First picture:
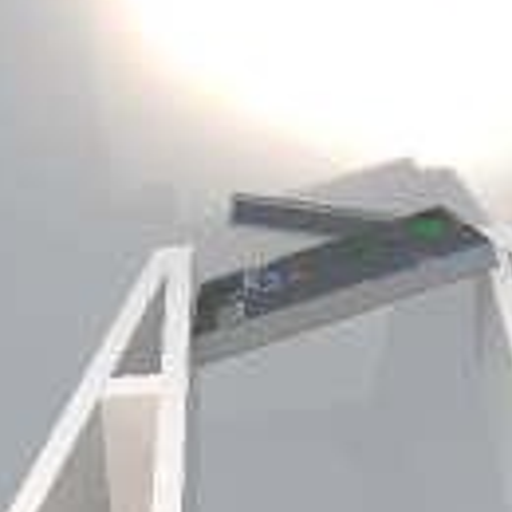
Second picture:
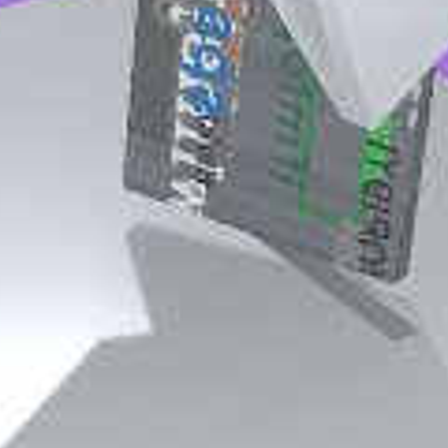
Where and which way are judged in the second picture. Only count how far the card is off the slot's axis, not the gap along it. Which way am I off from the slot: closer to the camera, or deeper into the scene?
Deeper into the scene.
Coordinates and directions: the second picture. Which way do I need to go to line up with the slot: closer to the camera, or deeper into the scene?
Closer to the camera.
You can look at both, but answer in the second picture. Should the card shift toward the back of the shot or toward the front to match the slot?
Toward the front
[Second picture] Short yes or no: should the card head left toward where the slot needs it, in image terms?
No
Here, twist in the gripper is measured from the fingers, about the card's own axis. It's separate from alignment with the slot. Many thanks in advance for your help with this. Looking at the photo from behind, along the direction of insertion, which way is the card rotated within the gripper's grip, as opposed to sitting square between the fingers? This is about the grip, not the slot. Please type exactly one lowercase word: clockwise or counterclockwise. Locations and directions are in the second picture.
counterclockwise
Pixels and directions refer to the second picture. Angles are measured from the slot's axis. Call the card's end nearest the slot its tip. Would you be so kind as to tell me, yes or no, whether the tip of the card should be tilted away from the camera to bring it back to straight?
Yes
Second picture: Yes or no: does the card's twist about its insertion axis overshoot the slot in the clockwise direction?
No
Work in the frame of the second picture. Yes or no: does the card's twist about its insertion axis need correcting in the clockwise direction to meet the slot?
Yes
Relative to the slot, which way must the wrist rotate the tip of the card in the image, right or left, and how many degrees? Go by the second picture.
Right, 5 degrees
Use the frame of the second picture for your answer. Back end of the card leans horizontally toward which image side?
Right
